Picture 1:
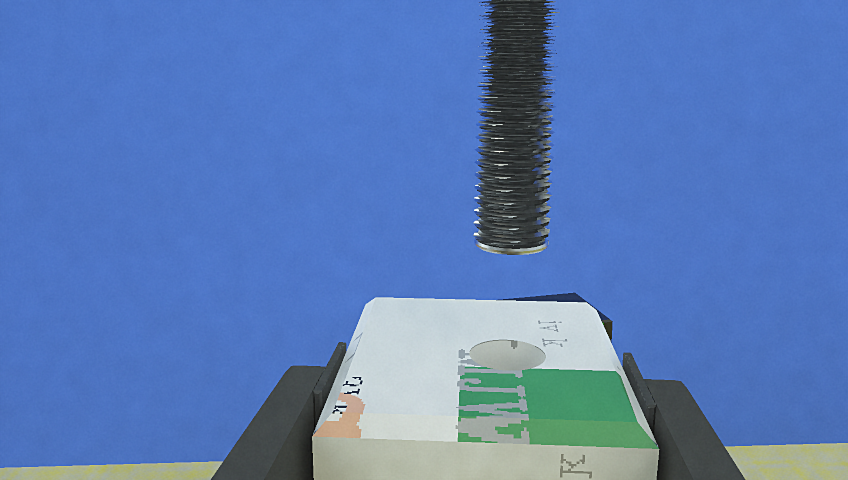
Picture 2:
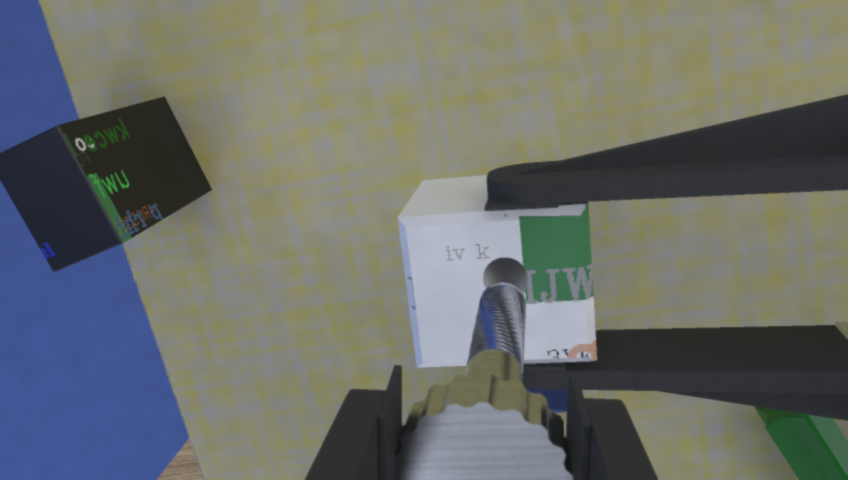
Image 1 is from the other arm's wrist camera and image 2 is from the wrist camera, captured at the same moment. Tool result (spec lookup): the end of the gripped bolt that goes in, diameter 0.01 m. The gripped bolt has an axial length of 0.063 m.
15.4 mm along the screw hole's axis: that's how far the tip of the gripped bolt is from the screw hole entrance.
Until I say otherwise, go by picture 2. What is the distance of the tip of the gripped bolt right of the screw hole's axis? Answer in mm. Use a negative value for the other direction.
0.2
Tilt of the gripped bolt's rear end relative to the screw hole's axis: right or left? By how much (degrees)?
0°
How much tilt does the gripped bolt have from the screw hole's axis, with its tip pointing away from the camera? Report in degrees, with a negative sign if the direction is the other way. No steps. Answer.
0
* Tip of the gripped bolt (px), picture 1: [511, 245]
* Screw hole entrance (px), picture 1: [507, 354]
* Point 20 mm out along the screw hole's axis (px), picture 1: [512, 210]
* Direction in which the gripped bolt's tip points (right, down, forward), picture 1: [0.00, 0.97, 0.26]
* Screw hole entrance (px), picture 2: [505, 278]
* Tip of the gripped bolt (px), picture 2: [502, 303]
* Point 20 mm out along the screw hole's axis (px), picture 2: [500, 311]
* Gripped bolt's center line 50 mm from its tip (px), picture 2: [486, 430]
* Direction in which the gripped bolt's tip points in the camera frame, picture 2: [0.15, -0.29, 0.94]
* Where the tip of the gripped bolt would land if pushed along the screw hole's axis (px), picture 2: [505, 278]
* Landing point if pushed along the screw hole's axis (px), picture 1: [507, 354]
